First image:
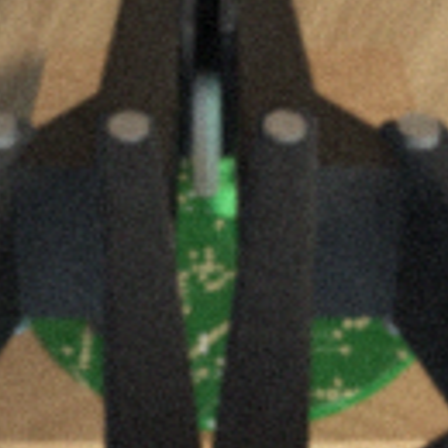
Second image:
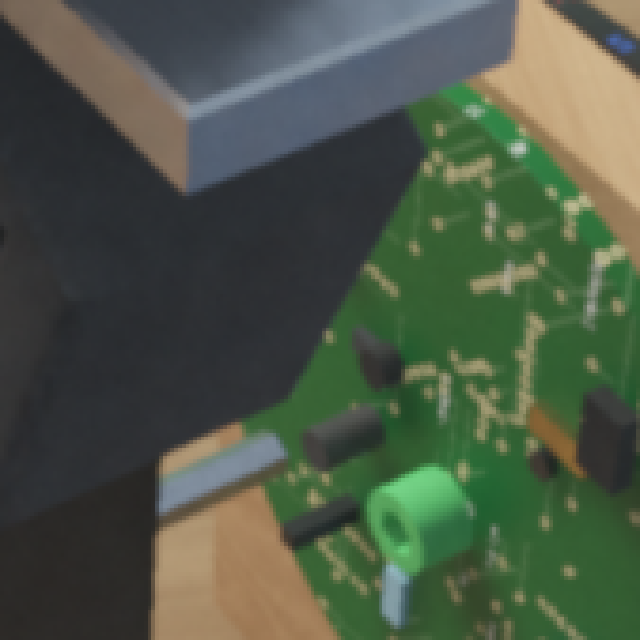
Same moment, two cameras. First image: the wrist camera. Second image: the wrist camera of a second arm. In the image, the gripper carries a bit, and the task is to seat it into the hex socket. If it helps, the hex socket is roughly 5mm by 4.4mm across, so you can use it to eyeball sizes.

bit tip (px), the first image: (206, 189)
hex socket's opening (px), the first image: (228, 174)
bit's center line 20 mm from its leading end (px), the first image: (206, 91)
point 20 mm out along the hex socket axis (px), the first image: (229, 90)
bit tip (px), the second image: (276, 450)
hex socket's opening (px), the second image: (395, 532)
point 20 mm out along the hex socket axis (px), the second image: (226, 613)
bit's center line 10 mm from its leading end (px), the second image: (182, 493)
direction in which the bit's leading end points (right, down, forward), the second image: [0.83, -0.39, 0.40]
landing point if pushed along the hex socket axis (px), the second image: (439, 376)
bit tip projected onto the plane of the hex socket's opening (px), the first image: (206, 272)
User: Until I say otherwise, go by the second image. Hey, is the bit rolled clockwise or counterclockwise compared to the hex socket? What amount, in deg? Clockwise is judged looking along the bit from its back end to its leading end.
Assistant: Unclear from this view: probably between 20° clockwise and 17° counterclockwise. I'd look again from closer, or from another side.
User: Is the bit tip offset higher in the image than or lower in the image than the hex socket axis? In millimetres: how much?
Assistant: 12 mm higher
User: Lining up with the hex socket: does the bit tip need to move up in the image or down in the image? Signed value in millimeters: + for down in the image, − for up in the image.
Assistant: 12
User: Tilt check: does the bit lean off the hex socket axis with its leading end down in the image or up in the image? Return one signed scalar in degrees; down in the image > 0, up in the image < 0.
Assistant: 0
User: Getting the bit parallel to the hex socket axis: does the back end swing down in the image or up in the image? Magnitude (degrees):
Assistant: 0°
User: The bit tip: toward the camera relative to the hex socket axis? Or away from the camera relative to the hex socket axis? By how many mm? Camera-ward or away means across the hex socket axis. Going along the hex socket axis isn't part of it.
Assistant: 22 mm toward
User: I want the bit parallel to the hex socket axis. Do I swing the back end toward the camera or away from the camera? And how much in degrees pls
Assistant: 0°
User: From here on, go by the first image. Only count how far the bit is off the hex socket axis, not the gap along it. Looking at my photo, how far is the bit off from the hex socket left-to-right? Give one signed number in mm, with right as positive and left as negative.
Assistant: -4 mm
